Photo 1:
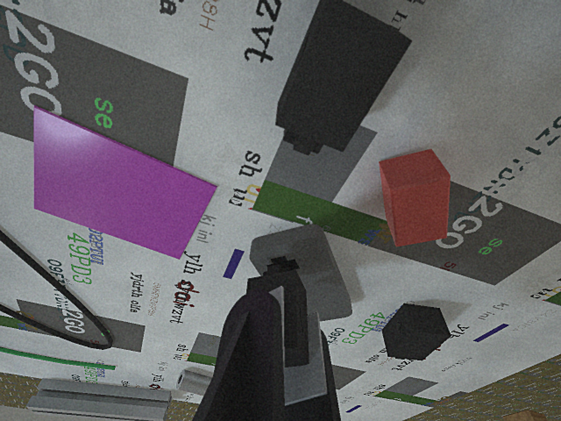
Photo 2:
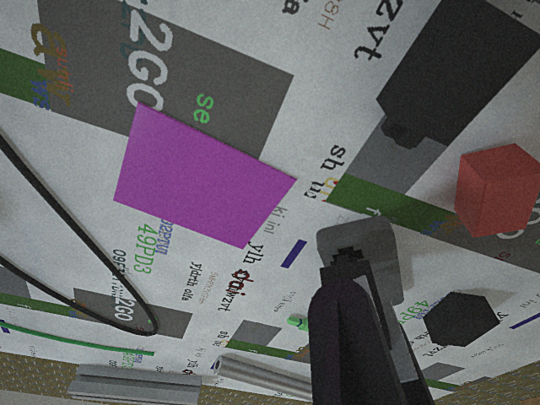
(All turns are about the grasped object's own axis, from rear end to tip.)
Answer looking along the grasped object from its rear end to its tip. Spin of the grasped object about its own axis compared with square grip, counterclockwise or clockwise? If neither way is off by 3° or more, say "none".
clockwise

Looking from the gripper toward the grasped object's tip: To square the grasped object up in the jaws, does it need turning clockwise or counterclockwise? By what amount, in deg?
counterclockwise, 21°

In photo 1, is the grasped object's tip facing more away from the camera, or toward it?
away
